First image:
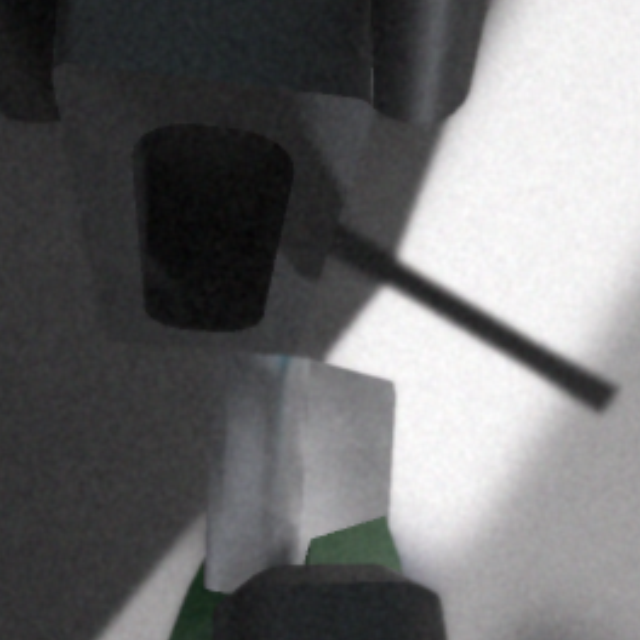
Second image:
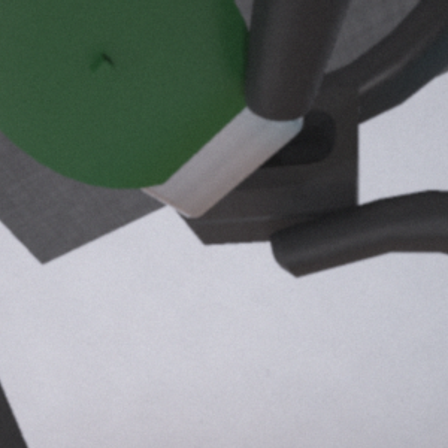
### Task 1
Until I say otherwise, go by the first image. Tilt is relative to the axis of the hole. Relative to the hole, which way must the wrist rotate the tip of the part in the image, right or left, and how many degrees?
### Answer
Left, 2.3 degrees
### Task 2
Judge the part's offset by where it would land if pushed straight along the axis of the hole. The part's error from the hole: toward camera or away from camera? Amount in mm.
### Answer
Away from camera, 1.1 mm.
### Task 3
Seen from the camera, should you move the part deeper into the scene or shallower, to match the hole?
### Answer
Shallower
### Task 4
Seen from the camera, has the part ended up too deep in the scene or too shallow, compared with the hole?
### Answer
Too deep
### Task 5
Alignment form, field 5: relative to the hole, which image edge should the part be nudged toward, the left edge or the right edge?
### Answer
Left edge
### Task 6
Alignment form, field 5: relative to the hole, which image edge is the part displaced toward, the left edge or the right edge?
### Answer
Right edge
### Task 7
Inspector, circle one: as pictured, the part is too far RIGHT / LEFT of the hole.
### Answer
Right
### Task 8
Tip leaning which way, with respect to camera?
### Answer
Toward the camera.
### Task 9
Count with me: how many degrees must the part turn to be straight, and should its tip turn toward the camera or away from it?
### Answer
19.0 degrees, away from the camera.
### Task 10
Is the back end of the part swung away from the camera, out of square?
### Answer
Yes
